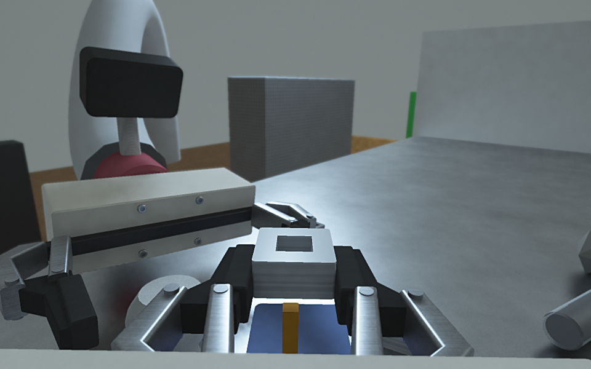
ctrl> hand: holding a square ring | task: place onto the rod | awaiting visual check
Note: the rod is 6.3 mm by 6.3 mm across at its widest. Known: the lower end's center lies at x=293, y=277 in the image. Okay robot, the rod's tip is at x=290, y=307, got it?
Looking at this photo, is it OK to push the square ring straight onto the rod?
Yes. It's lined up and straight, so slide it straight on.

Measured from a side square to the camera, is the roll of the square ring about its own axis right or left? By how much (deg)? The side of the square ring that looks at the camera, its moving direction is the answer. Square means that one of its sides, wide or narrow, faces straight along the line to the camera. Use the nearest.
0°

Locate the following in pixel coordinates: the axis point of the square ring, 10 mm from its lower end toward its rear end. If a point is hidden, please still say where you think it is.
x=294, y=254

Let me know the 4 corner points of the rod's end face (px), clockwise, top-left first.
x=283, y=302, x=298, y=302, x=298, y=312, x=282, y=311

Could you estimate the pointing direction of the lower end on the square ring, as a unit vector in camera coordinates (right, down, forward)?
[-0.02, 0.96, 0.28]

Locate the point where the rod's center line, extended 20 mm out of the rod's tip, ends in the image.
x=291, y=261

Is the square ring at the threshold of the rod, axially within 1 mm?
no

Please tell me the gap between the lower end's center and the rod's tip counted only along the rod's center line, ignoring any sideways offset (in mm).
12.3 mm

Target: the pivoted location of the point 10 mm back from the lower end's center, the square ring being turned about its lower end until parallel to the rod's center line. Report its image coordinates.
x=294, y=254
